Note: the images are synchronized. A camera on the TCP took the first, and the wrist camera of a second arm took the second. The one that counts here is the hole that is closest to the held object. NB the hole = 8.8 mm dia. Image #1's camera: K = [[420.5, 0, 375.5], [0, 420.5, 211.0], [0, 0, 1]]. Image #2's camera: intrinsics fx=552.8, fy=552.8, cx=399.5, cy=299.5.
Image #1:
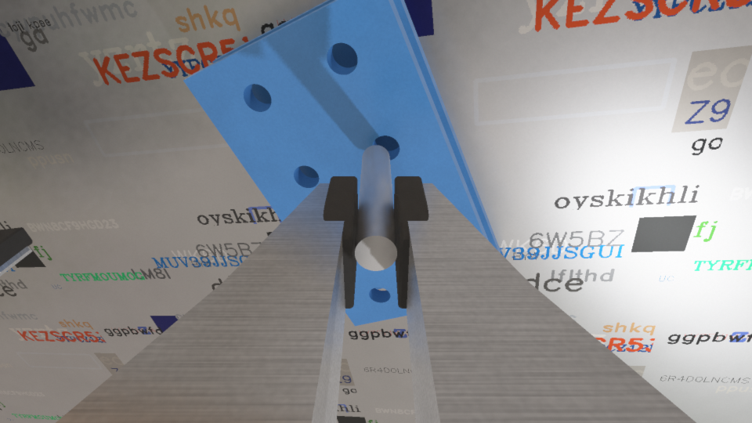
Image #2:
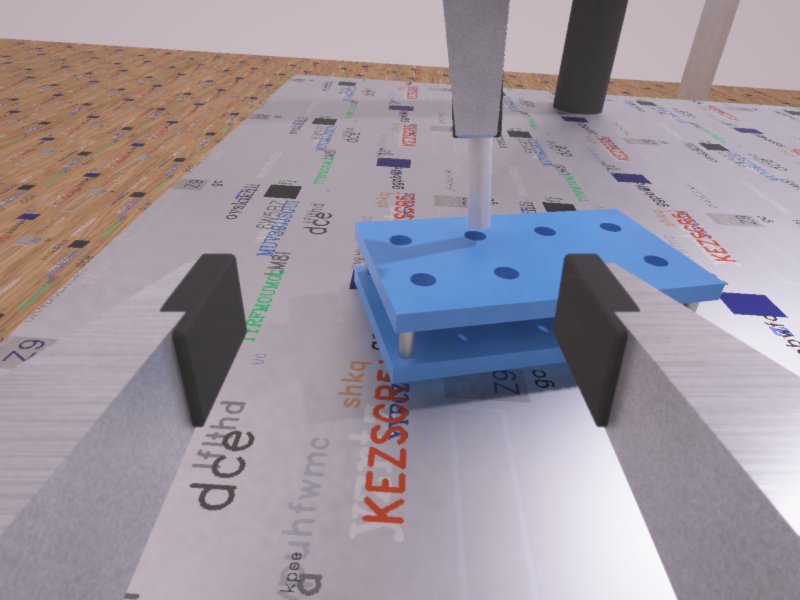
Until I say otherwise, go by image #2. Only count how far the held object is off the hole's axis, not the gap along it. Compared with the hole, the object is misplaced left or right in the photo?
Right
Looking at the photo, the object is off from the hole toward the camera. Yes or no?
Yes
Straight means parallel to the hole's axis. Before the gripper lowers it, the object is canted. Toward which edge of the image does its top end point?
Left
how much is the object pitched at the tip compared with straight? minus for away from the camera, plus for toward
+8°
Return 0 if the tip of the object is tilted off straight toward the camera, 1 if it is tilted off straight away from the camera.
0
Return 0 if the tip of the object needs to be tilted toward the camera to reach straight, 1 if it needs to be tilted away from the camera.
1
